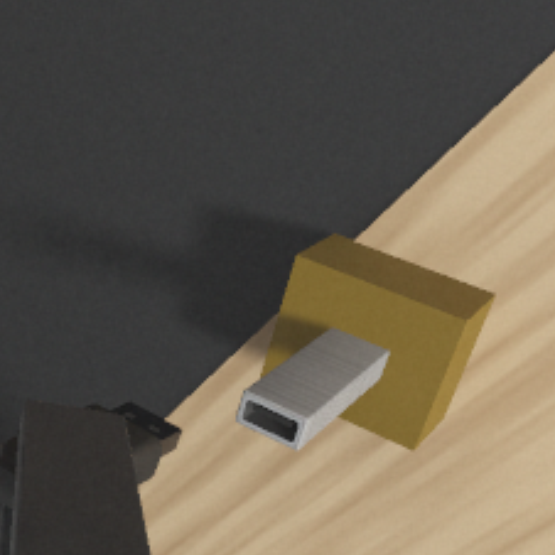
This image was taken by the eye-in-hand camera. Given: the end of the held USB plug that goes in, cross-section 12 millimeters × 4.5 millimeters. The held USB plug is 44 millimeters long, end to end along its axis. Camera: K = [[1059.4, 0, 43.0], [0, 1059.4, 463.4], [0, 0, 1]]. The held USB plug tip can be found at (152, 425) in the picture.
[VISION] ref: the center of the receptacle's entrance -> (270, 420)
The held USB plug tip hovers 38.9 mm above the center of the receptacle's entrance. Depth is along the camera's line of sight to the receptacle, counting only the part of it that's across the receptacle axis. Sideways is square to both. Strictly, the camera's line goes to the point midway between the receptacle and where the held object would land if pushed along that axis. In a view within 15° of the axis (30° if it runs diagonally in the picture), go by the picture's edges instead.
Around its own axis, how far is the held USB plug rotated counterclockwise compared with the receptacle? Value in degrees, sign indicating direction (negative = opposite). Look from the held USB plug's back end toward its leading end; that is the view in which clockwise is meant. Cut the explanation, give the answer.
-2.5

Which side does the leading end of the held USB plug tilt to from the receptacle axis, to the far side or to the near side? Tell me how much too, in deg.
far side, 6.6°

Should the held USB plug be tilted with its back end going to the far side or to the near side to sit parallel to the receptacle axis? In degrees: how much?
far side, 6.6°

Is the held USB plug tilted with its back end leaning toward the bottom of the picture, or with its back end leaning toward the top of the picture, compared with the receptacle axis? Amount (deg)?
up, 3.8°
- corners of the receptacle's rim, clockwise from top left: (247, 398), (299, 423), (293, 443), (241, 418)
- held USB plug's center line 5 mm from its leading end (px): (139, 431)
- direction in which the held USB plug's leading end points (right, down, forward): [0.56, -0.27, 0.78]
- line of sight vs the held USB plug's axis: 32.3°
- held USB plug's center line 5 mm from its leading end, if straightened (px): (138, 434)
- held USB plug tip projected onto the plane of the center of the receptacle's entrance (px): (246, 361)
